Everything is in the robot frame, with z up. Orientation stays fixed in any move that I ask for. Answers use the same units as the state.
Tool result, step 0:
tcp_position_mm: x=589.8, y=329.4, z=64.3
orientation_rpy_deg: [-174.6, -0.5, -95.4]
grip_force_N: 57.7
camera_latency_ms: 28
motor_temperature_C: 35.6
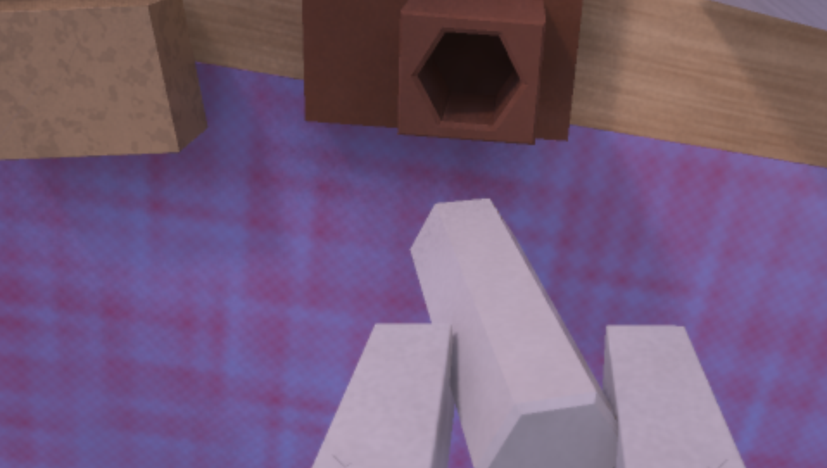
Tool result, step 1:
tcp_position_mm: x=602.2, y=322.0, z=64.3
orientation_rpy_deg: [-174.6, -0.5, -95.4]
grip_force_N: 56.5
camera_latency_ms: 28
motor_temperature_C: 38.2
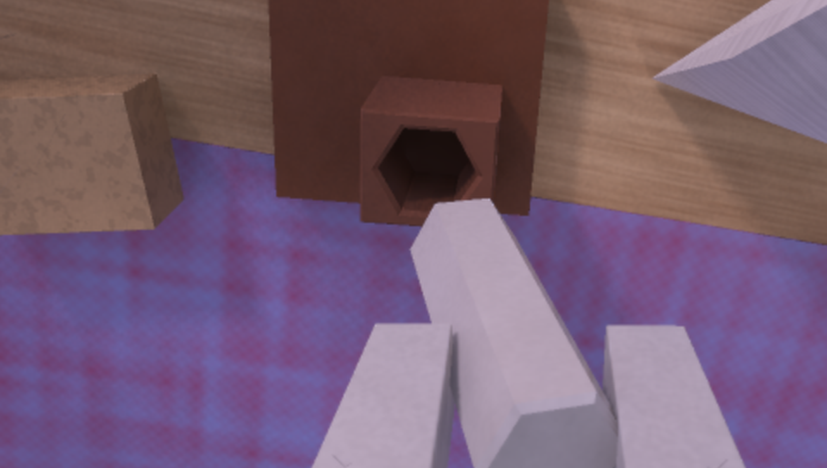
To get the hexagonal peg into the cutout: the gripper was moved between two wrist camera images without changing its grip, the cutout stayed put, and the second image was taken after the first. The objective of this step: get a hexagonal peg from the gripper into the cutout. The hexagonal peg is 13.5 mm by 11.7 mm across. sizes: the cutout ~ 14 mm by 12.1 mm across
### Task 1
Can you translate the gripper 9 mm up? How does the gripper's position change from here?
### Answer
x=0.0, y=0.0, z=9.0
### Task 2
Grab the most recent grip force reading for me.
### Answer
56.5 N
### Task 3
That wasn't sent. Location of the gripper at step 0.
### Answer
x=589.8, y=329.4, z=64.3
